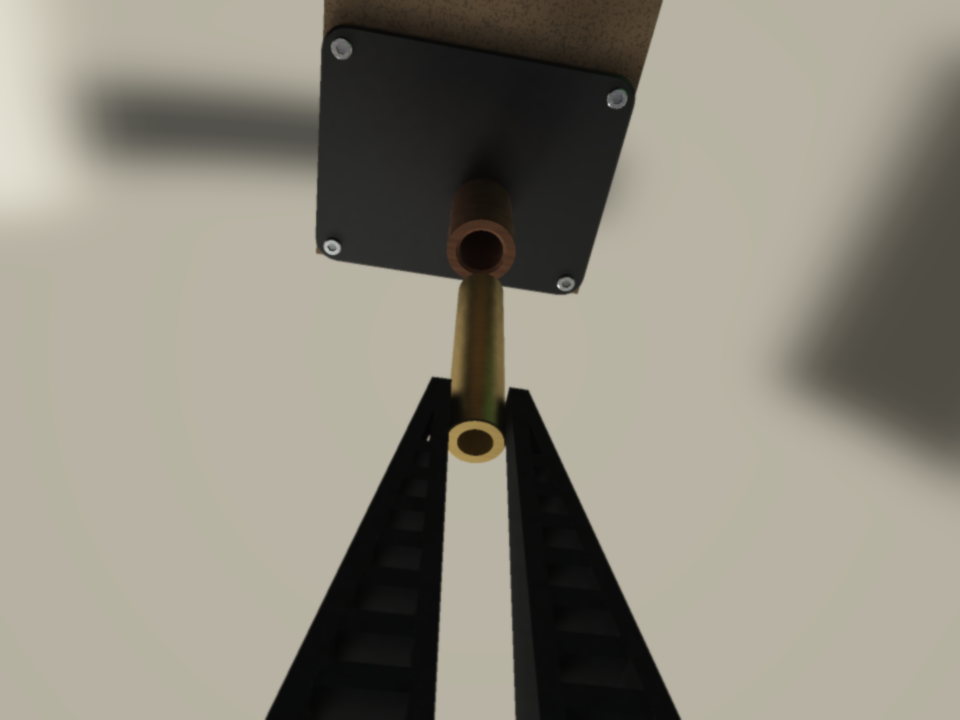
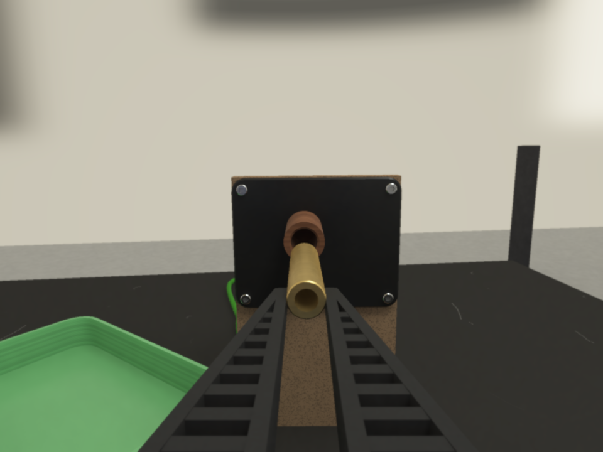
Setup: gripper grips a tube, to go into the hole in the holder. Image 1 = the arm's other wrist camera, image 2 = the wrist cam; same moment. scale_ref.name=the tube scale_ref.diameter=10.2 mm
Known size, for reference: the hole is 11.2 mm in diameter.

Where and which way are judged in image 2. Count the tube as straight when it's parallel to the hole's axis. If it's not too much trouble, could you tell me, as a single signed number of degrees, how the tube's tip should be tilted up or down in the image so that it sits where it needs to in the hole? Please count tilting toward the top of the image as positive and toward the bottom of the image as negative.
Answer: +2.0°

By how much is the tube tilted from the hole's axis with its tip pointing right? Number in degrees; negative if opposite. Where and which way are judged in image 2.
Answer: -0.4

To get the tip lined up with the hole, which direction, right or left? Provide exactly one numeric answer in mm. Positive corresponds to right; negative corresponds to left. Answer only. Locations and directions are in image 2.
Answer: 0.0
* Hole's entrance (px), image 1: [481, 252]
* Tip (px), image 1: [480, 292]
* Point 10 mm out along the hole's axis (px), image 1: [480, 270]
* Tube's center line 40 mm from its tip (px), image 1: [476, 410]
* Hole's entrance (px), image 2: [304, 242]
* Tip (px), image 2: [304, 256]
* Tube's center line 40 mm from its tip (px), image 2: [305, 290]
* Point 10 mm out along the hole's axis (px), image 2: [304, 247]
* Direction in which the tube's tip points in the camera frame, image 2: [0.00, -0.14, 0.99]
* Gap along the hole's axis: 21.8 mm
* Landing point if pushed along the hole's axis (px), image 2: [304, 242]
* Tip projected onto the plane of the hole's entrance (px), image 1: [481, 251]
